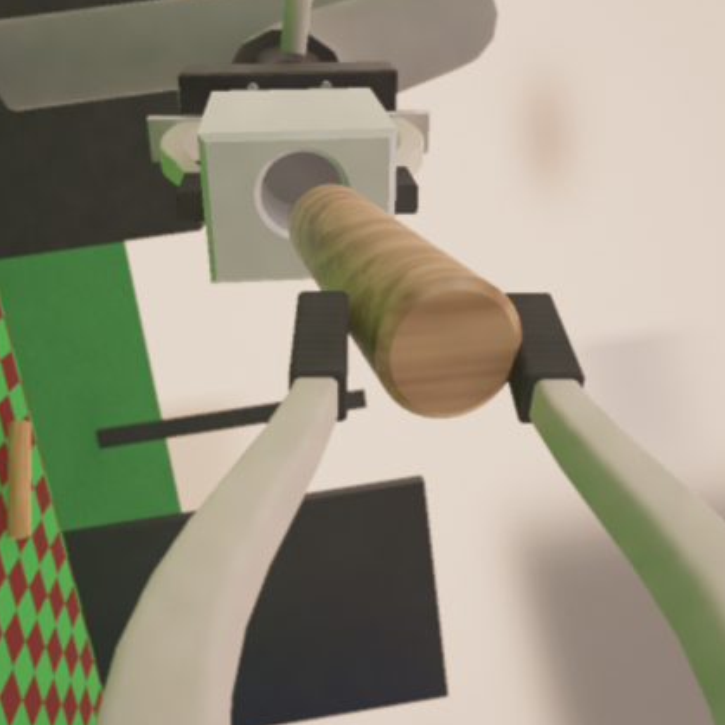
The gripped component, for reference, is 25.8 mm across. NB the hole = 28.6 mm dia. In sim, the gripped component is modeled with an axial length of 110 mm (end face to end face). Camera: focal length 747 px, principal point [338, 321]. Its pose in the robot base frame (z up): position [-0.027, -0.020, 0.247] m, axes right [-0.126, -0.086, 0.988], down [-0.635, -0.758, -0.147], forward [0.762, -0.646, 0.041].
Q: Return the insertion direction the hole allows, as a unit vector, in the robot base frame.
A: [0.97, -0.23, 0.02]
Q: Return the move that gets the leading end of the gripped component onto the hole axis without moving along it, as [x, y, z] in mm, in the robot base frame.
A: [0.4, 1.3, -6.7]
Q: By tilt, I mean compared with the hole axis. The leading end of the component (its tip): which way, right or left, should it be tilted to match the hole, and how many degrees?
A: Right, 8°
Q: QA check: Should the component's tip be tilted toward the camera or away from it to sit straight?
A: The tip should be tilted 7° toward the camera.
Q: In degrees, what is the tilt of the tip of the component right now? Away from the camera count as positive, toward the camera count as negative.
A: +7°
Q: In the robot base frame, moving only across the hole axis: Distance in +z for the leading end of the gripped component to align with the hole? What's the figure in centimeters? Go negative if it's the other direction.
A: -0.67
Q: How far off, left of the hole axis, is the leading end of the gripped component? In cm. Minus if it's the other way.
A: -0.67
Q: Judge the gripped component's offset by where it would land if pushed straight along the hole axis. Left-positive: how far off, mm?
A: -6.7 mm
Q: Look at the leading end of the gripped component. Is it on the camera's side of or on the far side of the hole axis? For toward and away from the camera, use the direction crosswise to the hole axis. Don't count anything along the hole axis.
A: Far side
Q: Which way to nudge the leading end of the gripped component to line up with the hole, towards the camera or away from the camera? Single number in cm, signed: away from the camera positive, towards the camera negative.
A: -0.17
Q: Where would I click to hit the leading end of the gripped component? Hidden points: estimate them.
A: [329, 226]
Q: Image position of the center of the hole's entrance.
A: [302, 195]
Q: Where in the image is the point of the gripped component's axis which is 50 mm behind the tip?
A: [368, 265]
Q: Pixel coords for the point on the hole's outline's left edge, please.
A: [261, 202]
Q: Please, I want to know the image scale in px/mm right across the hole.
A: 3.0
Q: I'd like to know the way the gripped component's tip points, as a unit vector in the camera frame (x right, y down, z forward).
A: [-0.20, -0.31, 0.93]
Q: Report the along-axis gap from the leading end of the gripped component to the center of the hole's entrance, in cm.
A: 2.97 cm
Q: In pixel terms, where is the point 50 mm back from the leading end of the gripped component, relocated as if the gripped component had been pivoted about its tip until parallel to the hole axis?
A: [344, 295]
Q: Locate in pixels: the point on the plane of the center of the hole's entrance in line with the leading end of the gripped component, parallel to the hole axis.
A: [323, 196]
